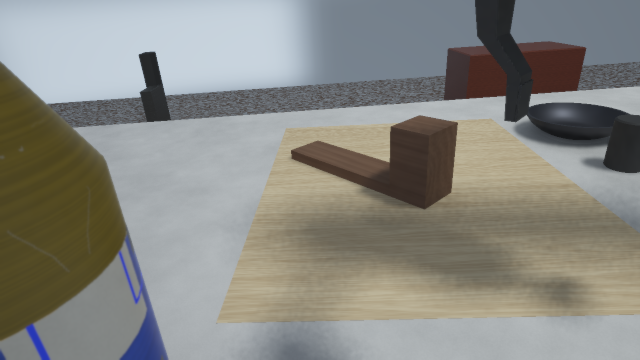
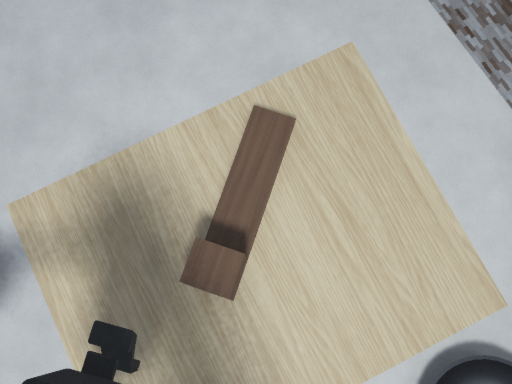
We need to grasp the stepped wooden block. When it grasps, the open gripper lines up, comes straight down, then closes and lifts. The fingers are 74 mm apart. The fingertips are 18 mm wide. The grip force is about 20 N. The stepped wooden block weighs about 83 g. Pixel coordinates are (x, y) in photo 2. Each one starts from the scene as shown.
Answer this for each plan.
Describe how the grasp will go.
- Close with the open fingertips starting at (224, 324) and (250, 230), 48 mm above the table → It's held firmly, and lifts cleanly.
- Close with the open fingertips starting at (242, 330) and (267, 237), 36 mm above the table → The fingers miss it, and close on air.
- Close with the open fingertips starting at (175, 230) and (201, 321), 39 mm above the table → It slips out as the fingers close.
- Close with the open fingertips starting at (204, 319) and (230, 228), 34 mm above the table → It's held firmly, and lifts cleanly.
